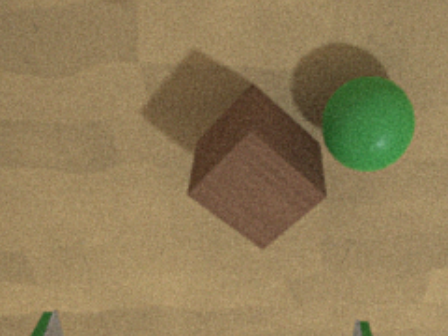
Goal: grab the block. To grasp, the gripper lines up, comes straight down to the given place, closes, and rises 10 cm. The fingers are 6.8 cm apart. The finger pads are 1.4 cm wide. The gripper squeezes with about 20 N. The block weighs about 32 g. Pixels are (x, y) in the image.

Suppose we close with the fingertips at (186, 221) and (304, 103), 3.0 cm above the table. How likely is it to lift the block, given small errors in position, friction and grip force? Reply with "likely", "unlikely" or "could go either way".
likely
